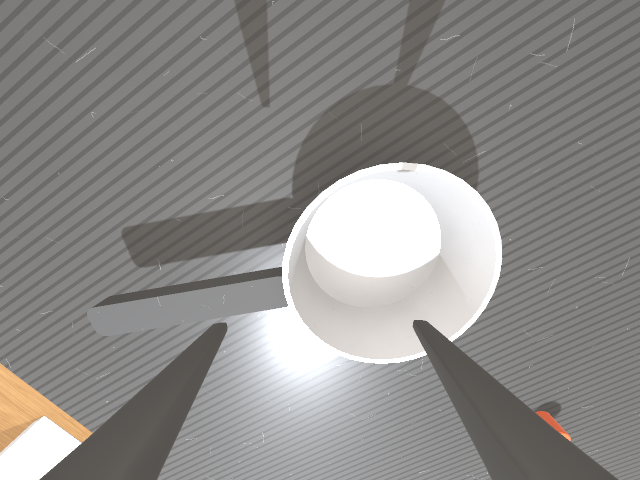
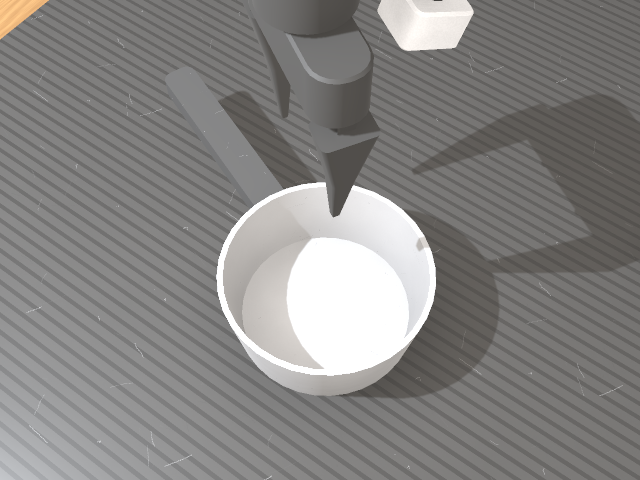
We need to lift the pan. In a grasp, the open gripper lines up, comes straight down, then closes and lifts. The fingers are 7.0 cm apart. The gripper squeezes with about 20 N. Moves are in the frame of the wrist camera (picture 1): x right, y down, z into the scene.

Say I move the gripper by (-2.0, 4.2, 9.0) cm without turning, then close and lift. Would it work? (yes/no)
no

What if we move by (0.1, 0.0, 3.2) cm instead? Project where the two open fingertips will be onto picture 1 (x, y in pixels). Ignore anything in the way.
(252, 303) and (390, 302)

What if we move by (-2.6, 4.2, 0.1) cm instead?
(159, 434) and (343, 430)

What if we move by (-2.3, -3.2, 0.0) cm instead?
(165, 240) and (351, 239)

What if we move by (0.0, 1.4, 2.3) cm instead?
(246, 337) and (393, 335)

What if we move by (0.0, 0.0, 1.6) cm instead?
(241, 313) and (399, 311)

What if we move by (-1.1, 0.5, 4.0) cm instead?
(235, 308) and (363, 306)

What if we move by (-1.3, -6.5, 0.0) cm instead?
(193, 153) and (379, 152)

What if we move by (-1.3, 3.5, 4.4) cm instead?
(234, 360) and (359, 358)
